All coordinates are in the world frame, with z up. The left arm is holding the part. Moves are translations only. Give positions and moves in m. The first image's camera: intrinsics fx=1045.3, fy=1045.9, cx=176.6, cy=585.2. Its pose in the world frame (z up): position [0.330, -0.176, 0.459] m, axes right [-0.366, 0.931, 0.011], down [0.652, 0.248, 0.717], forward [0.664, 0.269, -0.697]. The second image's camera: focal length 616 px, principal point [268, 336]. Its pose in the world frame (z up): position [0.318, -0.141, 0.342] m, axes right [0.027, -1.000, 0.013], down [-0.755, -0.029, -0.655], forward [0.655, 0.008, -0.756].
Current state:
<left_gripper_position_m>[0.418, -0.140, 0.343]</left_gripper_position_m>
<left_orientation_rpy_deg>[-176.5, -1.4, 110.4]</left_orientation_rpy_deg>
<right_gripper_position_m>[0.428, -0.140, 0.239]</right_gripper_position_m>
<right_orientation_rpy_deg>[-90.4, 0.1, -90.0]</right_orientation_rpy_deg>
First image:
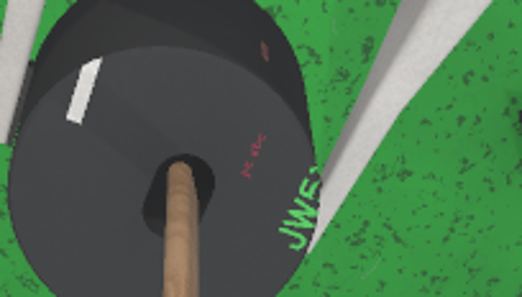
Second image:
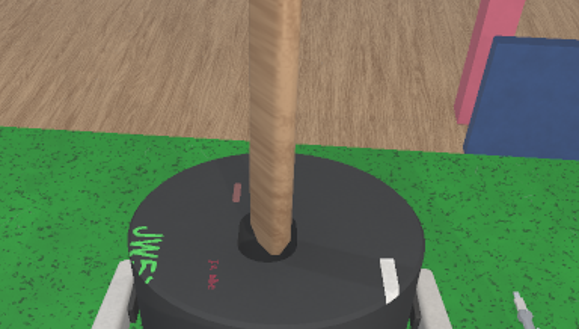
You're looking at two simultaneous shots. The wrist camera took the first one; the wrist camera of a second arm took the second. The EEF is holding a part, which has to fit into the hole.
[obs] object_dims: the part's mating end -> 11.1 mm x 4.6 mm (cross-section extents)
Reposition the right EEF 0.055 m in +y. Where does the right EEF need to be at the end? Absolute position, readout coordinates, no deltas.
[0.428, -0.085, 0.239]
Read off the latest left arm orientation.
[-176.5, -1.4, 110.4]
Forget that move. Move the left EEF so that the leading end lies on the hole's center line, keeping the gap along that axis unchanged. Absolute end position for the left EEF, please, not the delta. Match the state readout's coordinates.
[0.422, -0.139, 0.343]
